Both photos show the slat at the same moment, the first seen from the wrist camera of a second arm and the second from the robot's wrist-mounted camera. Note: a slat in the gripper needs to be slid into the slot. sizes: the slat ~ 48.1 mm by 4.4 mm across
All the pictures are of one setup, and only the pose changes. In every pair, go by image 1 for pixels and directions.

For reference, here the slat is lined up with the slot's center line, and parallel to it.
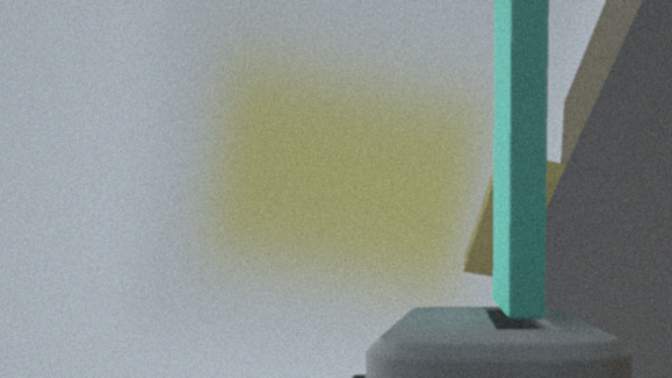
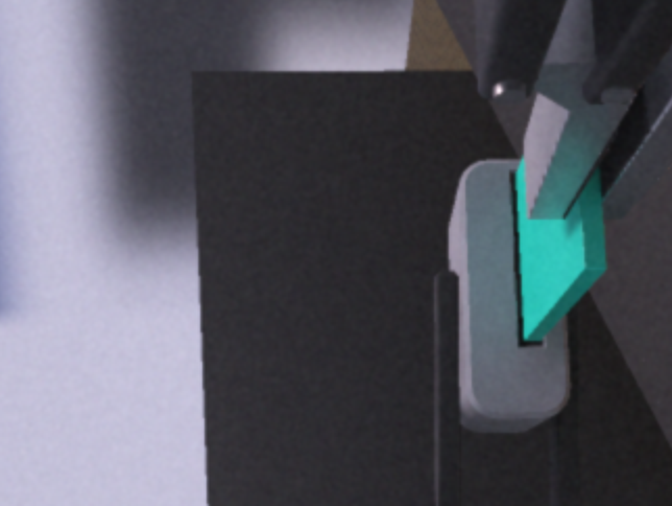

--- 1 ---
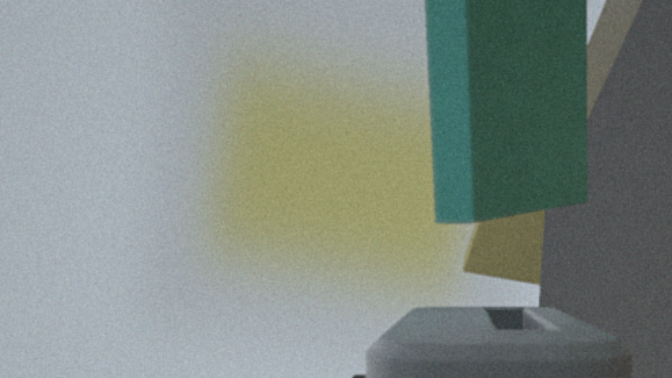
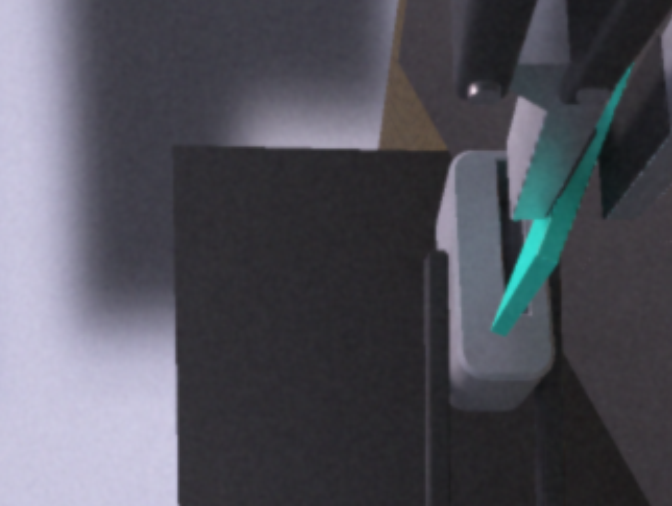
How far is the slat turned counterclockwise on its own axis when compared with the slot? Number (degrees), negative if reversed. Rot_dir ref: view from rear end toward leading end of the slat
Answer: -23
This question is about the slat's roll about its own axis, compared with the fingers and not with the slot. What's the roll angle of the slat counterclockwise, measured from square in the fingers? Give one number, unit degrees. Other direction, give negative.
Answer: -23

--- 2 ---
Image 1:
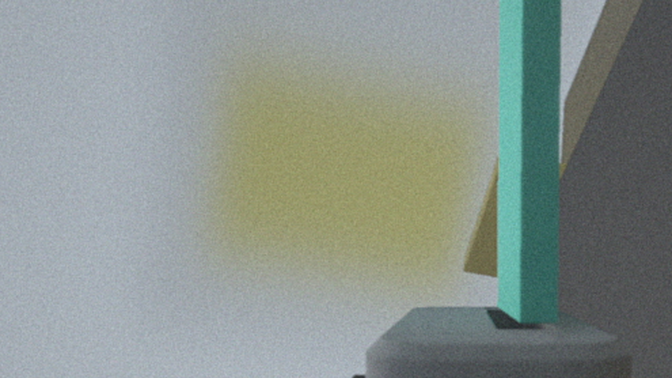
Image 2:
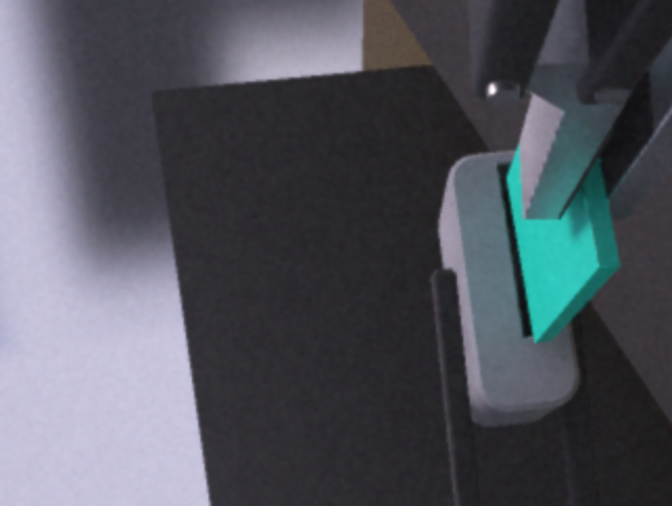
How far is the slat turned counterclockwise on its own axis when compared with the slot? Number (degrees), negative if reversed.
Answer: 1
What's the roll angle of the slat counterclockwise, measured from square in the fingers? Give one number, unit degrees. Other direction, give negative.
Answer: 6

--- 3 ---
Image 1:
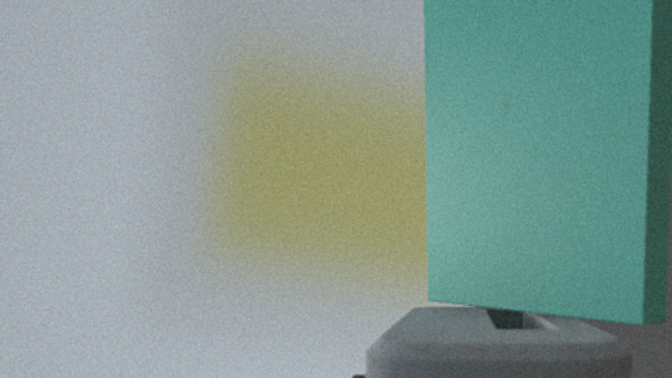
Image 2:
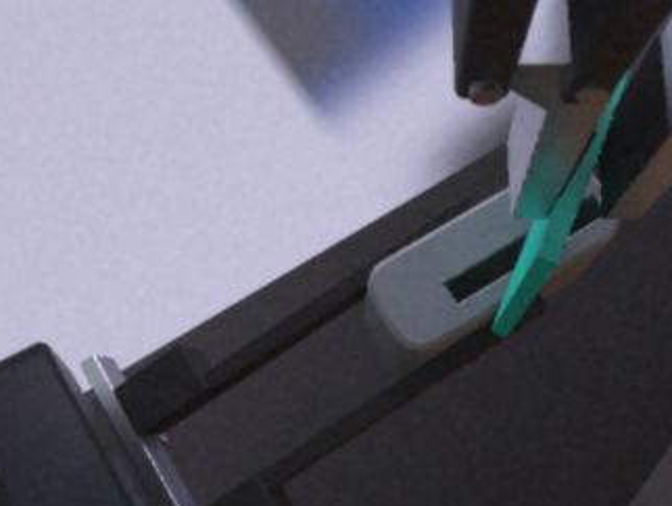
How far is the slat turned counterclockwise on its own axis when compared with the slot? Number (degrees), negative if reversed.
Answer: 36
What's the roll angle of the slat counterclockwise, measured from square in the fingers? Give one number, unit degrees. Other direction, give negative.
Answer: -23
